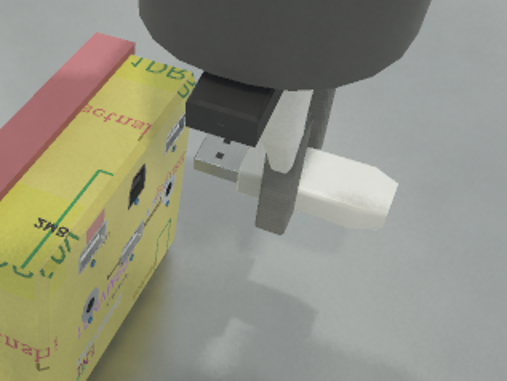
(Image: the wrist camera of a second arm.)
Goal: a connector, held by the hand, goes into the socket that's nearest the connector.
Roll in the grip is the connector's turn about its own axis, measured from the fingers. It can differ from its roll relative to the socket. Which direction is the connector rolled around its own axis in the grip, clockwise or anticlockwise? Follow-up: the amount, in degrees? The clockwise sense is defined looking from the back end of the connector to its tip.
0°

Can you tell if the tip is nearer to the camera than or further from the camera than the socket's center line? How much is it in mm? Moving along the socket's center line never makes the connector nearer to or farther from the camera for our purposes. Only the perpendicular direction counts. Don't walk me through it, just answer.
Nearer, 0.2 mm

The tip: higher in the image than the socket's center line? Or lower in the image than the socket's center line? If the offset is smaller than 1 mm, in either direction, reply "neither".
Lower

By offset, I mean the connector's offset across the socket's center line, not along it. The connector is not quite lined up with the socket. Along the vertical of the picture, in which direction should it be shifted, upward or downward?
Upward

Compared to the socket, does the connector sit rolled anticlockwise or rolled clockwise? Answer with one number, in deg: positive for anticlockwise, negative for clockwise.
+13
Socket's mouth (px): (175, 132)
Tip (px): (202, 147)
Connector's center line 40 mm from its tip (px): (358, 196)
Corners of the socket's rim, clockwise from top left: (185, 112), (183, 127), (165, 152), (167, 137)
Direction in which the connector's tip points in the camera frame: [-0.88, -0.32, 0.35]
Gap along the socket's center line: 8.0 mm
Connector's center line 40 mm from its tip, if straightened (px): (358, 196)
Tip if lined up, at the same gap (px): (204, 141)
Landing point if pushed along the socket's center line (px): (173, 138)
